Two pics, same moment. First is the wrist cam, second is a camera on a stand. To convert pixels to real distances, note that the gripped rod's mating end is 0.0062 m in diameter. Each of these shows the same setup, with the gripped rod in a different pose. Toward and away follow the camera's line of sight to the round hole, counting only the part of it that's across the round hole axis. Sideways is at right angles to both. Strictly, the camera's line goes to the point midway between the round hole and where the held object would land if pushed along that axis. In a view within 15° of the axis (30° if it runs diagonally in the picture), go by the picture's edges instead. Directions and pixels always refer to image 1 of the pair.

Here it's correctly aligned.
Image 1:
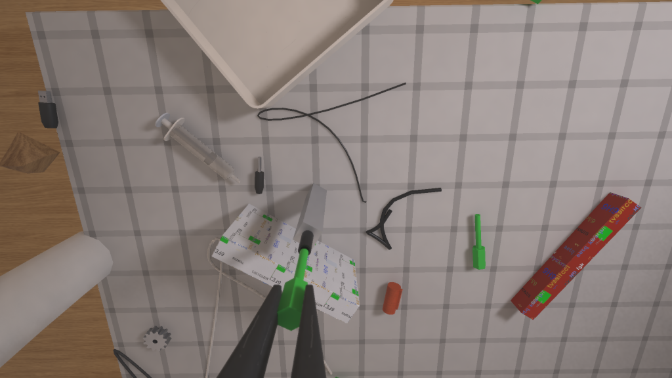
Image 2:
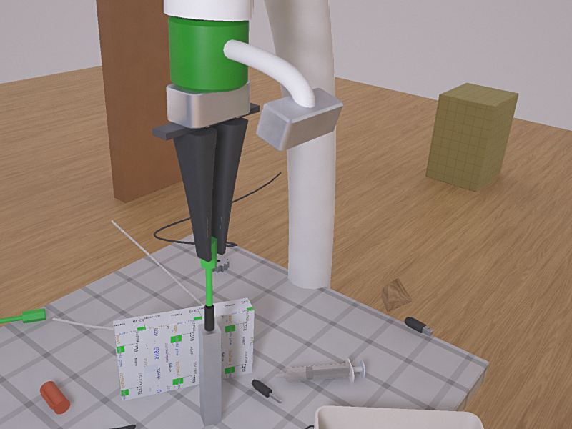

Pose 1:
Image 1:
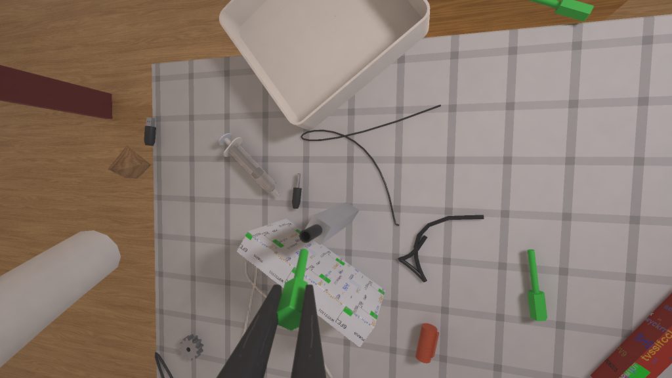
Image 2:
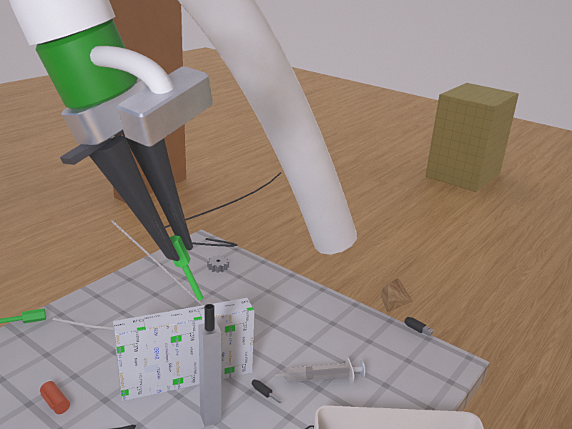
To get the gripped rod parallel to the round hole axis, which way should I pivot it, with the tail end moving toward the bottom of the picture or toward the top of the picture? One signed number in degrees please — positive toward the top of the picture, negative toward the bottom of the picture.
19.4
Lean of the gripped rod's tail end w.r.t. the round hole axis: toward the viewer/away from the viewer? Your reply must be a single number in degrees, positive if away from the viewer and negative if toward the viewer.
-5.6
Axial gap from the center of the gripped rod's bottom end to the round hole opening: 5.0 mm
